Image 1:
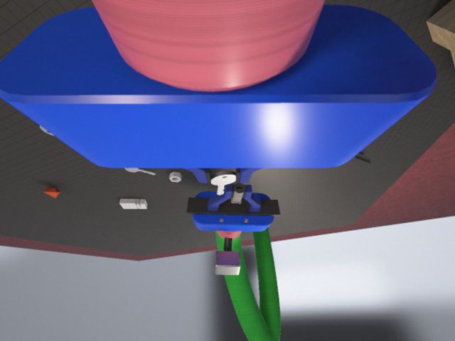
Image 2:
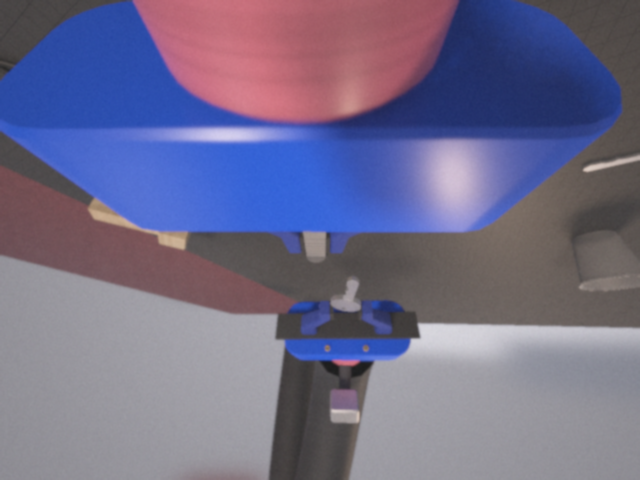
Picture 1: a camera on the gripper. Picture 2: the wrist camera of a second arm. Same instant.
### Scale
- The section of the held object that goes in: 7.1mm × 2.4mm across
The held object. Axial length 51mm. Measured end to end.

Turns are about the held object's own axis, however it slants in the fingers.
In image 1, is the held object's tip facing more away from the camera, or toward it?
away
